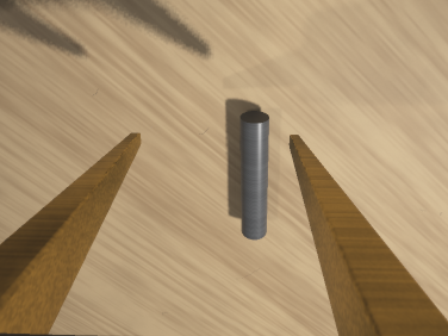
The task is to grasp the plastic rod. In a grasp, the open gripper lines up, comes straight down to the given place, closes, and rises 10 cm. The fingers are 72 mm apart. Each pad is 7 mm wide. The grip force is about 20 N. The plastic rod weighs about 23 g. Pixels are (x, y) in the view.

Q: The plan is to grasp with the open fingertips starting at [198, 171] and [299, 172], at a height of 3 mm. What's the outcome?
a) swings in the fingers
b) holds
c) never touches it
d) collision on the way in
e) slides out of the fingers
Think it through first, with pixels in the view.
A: Way in: clear.
The fingers overlap it by 16 mm from their tips.
Width at the pads: 18 mm
Once gripped, the pads press on it head-on.
Weight: about 23 g
Center of mass: [254, 177], 0 mm horizontally from the middle of where it's gripped
The pads can hold that.
Answer: b
